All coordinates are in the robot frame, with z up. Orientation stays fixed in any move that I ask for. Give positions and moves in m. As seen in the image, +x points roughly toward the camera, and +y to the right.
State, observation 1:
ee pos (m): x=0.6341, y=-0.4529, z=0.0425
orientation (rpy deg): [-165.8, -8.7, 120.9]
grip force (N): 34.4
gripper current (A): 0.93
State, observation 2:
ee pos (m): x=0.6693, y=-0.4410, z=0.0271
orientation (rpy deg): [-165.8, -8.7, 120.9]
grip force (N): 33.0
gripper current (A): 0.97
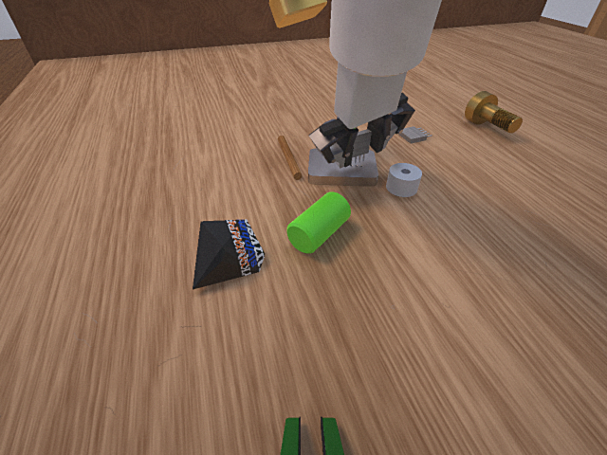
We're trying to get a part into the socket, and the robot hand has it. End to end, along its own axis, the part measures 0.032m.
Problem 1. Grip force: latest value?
33.0 N
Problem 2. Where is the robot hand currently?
x=0.6693, y=-0.4410, z=0.0271
